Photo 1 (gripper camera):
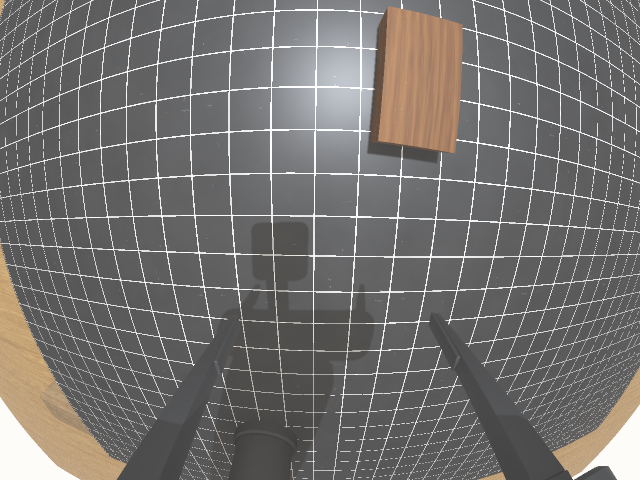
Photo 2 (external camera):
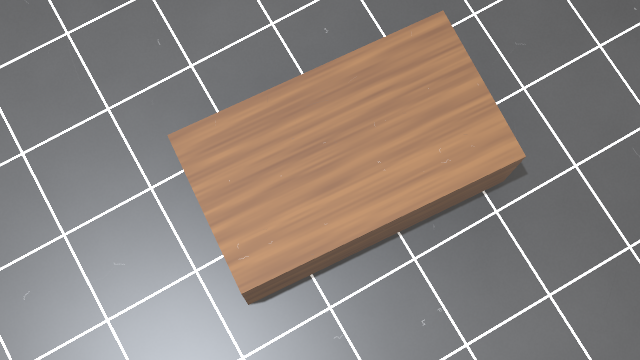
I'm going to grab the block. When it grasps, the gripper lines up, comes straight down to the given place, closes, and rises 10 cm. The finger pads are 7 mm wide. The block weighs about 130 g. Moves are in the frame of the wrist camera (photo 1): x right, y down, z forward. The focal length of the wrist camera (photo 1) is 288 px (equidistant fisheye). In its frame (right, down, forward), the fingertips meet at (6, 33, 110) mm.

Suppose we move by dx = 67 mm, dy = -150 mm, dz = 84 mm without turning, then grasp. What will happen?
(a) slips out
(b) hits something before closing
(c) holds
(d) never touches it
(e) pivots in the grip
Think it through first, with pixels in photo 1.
Open fingertips: (364, 85) and (458, 94)
Their height above the table: 11 mm
Way in: clear.
The fingers overlap it by 23 mm from their tips.
Width at the pads: 59 mm
Once gripped, the pads press on it about 5° from head-on.
Weight: about 130 g
Center of mass: (417, 81), 5 mm horizontally from the middle of where it's gripped
The pads can hold that.
Answer: c
